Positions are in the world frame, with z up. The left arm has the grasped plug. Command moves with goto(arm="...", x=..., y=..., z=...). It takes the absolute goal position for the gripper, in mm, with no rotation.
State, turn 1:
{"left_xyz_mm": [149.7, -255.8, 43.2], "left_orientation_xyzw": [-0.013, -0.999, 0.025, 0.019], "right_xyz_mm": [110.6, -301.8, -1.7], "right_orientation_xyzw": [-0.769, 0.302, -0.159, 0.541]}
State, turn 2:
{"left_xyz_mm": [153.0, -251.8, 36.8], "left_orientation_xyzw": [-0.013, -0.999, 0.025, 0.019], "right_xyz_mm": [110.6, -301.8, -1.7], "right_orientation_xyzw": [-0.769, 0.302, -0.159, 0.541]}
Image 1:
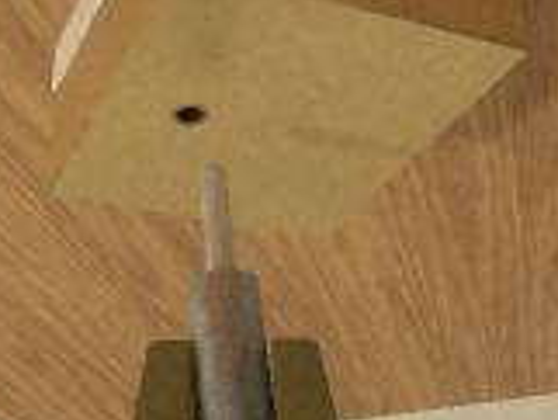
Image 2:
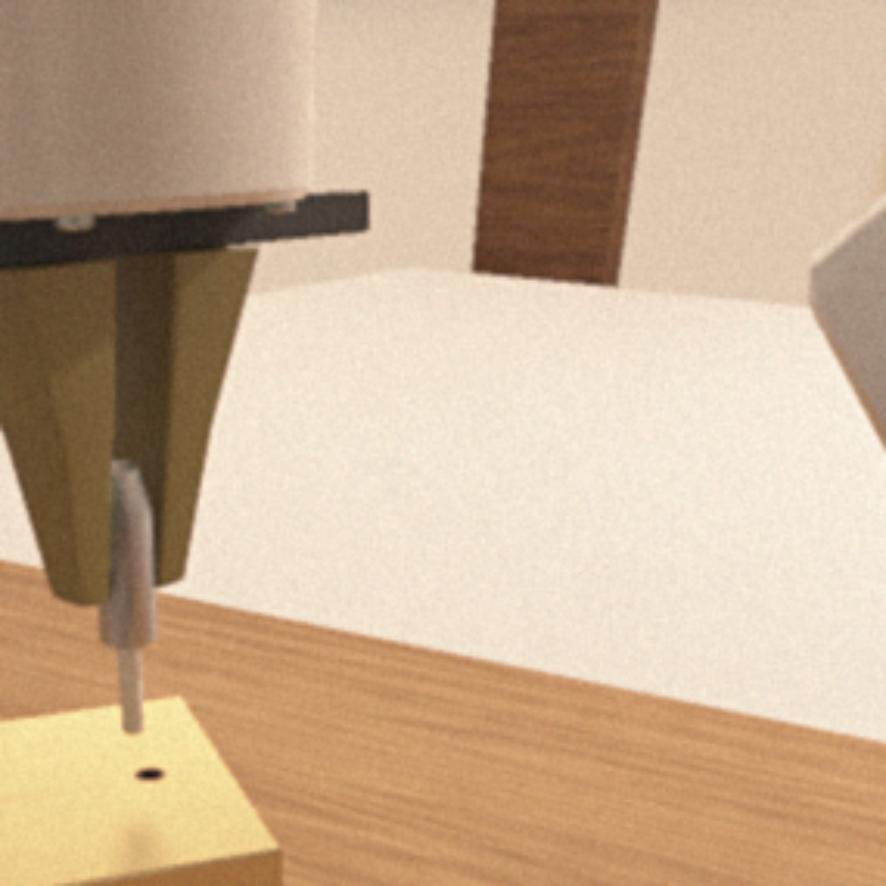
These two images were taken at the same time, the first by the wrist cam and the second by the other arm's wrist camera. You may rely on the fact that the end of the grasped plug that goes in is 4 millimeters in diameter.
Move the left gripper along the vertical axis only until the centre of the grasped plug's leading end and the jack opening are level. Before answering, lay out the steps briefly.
Now at [153.0, -251.8, 36.8]
Move by [0.0, 0.0, -9.3]
x: 153.0 + 0.0 = 153.0
y: -251.8 + 0.0 = -251.8
z: 36.8 - 9.3 = 27.5
Answer: goto(arm="left", x=153.0, y=-251.8, z=27.5)
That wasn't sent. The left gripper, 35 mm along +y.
goto(arm="left", x=153.0, y=-216.8, z=36.8)
